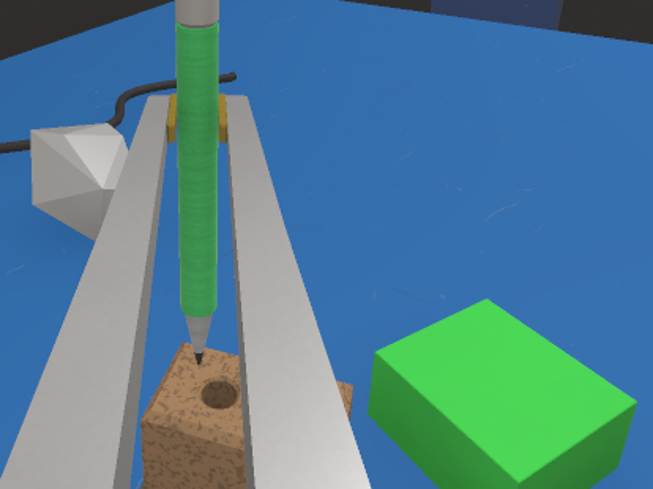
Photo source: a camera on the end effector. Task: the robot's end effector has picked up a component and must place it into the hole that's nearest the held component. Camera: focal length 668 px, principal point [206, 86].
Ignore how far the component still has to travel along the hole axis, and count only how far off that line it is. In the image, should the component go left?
No
